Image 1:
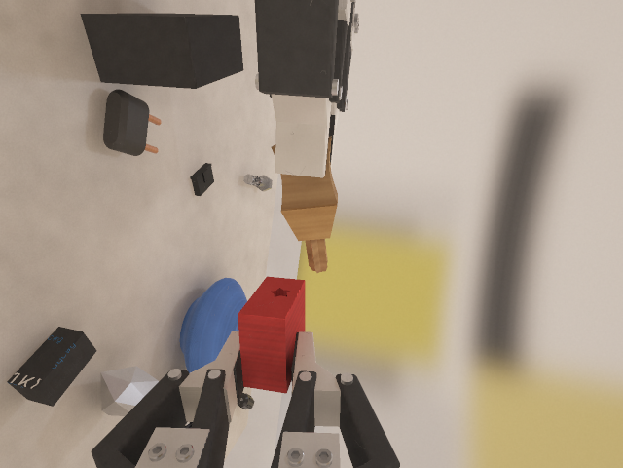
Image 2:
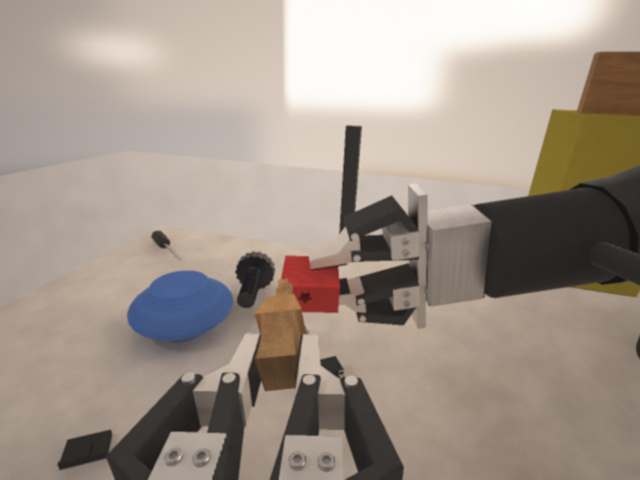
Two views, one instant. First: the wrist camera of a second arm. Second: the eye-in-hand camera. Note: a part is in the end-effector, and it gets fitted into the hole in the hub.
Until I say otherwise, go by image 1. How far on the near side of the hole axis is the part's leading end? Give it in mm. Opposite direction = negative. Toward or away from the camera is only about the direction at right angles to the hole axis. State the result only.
-7.4

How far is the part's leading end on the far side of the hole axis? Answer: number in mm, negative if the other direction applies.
7.4

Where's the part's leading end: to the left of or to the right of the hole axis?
right

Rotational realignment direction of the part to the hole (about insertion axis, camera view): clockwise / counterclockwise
clockwise

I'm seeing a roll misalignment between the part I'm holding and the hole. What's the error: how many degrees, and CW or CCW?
7° CCW

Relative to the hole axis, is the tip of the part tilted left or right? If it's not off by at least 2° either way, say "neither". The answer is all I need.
right

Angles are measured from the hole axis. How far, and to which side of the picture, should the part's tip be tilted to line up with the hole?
8° to the left

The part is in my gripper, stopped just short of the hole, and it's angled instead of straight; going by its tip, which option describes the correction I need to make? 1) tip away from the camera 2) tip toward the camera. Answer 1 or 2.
2

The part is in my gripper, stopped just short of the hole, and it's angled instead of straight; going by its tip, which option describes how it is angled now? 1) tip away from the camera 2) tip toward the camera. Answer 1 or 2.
1

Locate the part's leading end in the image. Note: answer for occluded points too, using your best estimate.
[319, 270]

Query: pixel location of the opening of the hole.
[280, 292]

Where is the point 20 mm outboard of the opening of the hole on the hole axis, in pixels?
[278, 250]

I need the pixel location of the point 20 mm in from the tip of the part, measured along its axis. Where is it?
[314, 229]

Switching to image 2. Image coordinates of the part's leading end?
[284, 282]

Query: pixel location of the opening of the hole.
[305, 297]

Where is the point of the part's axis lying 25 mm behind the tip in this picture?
[282, 315]

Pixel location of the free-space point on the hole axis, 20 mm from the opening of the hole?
[303, 319]

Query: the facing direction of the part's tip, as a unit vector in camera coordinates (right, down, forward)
[-0.05, -0.57, 0.82]

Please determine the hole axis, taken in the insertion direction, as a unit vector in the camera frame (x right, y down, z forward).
[0.01, -0.46, 0.89]

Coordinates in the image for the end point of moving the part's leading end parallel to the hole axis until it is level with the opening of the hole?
[285, 274]

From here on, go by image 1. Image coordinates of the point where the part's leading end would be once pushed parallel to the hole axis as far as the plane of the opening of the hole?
[319, 284]

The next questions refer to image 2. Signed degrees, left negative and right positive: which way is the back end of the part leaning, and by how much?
+4°

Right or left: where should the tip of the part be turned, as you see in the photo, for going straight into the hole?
right
